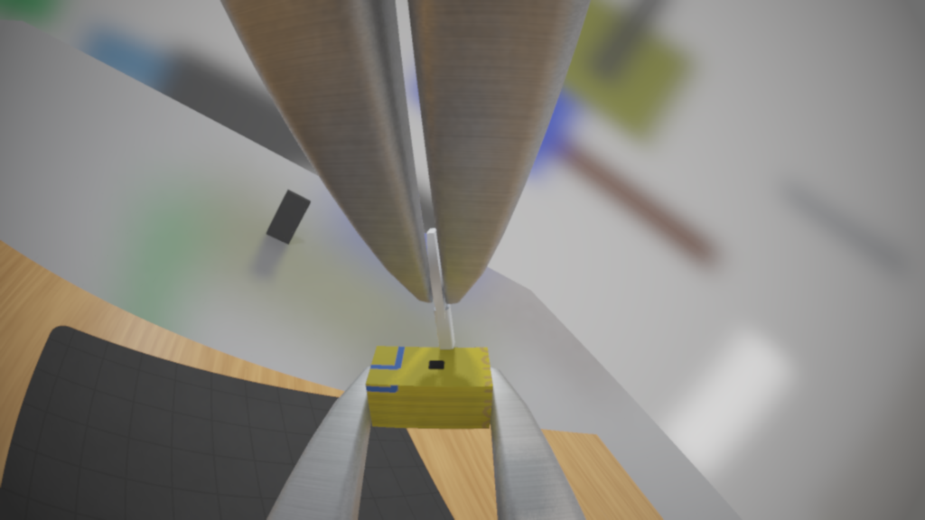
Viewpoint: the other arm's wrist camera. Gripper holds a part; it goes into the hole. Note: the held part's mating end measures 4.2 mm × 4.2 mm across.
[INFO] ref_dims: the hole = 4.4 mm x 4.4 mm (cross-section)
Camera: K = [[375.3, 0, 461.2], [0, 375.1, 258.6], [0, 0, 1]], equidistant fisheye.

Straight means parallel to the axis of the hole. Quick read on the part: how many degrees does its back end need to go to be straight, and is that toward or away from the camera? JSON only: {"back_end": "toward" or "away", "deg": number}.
{"back_end": "toward", "deg": 4}

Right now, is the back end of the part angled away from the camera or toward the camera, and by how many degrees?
Away from the camera, 4 degrees

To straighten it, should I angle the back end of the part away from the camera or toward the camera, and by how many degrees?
Toward the camera, 4 degrees

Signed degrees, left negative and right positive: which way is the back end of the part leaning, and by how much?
-7°

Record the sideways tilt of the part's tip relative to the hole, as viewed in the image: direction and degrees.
Right, 7°

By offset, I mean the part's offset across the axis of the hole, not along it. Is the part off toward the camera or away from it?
away

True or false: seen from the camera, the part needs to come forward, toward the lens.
True

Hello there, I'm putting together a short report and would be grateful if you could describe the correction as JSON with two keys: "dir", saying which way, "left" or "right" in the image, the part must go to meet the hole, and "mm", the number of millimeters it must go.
{"dir": "left", "mm": 3.1}
